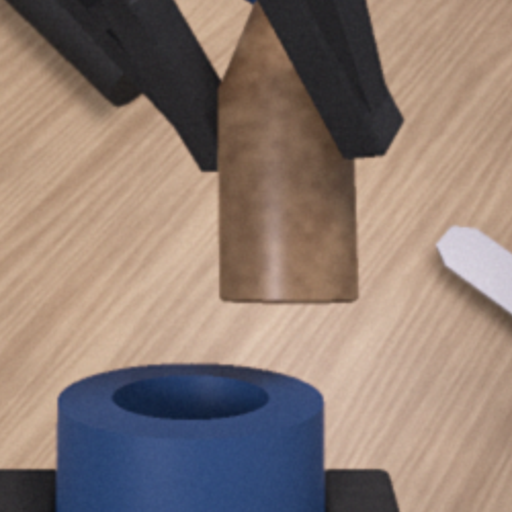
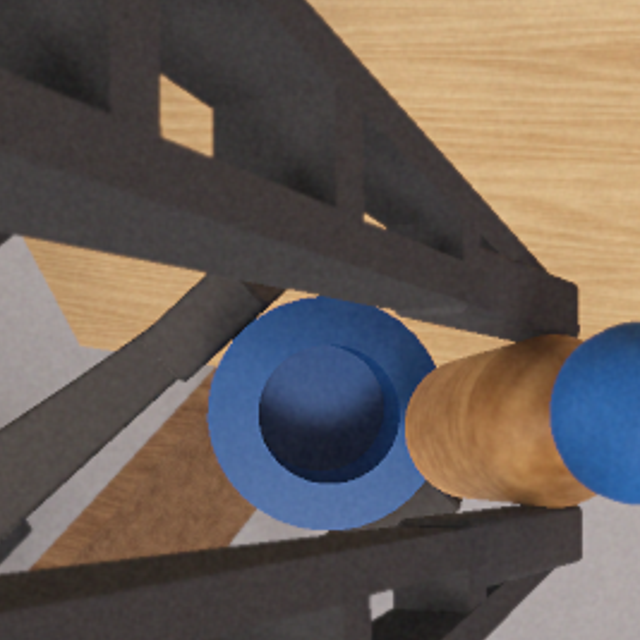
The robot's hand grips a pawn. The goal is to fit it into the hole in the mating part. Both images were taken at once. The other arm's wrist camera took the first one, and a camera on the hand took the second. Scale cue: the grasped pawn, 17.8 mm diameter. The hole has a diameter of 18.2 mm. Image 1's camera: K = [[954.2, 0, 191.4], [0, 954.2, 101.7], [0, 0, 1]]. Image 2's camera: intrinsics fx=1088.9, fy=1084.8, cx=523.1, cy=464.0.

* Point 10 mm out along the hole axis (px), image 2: (337, 419)
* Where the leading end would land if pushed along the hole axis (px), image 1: (288, 370)
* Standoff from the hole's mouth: 8.8 mm
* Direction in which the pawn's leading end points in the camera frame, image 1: [0.00, 0.99, -0.17]
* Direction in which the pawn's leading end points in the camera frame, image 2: [-0.36, 0.00, 0.93]
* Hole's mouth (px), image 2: (330, 414)

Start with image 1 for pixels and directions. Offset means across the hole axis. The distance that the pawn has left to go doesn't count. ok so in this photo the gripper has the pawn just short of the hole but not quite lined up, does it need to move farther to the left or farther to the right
farther to the left
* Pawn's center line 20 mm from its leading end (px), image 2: (530, 423)
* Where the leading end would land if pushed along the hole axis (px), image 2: (458, 423)
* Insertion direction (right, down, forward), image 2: [-0.26, -0.11, 0.96]
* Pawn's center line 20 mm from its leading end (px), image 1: (285, 146)

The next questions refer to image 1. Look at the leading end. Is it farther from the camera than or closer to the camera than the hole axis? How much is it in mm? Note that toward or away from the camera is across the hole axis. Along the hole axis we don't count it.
12.1 mm farther

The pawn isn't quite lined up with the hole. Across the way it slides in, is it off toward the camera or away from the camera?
away
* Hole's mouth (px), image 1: (190, 395)
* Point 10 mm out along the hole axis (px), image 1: (190, 309)
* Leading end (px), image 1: (288, 301)

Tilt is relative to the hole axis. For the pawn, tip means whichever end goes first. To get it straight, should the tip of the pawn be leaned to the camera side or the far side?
Lean it 8° to the far side.

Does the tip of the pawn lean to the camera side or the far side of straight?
It leans to the camera side, by 8°.
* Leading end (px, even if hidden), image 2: (472, 428)

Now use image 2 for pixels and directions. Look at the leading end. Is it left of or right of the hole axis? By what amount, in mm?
16.9 mm right
